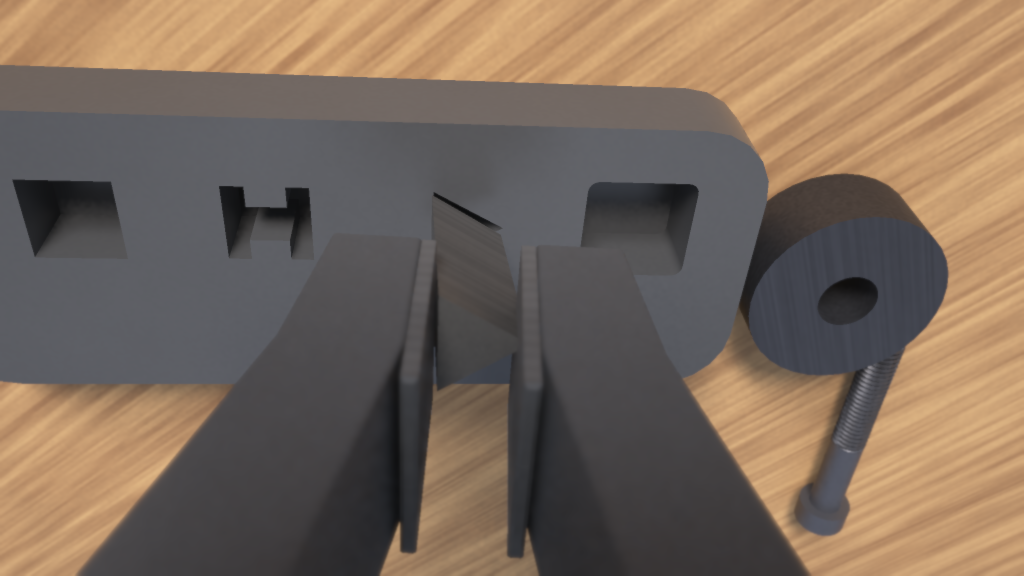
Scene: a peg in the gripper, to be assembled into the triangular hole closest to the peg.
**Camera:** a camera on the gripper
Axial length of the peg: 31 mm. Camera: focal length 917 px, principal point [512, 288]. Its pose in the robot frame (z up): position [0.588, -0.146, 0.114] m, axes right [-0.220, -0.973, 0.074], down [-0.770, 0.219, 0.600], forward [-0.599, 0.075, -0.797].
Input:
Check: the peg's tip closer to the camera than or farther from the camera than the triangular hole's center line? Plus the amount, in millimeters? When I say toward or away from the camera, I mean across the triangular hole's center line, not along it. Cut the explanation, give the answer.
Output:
2 mm closer
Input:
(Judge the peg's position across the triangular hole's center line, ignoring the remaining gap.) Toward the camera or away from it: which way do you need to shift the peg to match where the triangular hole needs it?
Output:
Away
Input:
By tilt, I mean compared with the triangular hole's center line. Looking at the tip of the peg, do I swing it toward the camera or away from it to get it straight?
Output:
Toward
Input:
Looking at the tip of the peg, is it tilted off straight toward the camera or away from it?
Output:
Away
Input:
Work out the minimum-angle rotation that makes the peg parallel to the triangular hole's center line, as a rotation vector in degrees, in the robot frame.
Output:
[-5, -13, 0]
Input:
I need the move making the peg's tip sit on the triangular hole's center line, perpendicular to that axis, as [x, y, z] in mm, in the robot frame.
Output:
[-2.2, 0.2, 0.0]
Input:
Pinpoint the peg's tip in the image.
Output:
[454, 234]
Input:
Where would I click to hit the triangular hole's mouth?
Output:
[456, 227]
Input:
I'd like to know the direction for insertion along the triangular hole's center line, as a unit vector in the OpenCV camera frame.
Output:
[-0.07, -0.60, 0.80]
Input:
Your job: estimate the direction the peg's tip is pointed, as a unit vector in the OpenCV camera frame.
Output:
[-0.10, -0.39, 0.92]
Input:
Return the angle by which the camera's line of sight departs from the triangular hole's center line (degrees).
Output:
33.1
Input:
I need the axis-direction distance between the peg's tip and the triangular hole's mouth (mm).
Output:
5
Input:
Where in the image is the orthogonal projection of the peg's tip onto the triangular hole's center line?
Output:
[457, 248]
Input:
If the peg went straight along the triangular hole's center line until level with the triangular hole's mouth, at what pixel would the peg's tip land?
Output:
[453, 213]
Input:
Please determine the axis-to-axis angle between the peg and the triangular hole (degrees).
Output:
14.0
